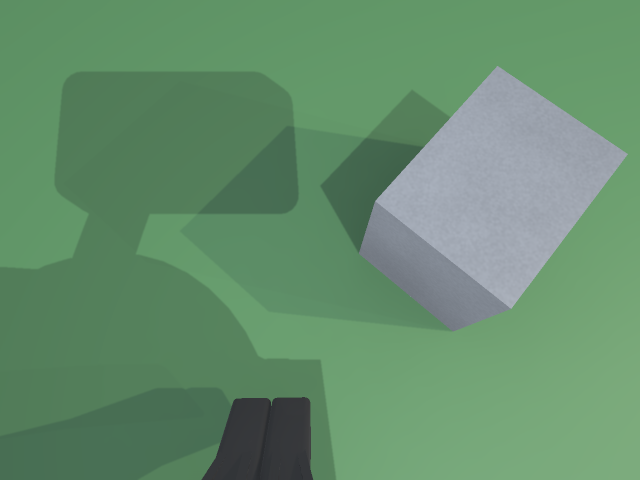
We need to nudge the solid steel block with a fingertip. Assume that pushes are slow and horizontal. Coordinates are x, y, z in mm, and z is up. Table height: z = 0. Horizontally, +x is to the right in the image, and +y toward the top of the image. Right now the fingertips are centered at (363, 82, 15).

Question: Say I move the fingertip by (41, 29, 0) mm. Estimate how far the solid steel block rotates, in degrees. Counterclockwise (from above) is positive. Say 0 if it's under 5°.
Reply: 15

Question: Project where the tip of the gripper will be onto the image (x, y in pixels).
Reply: (448, 287)

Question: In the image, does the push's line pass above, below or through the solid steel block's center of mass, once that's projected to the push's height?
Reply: Below it
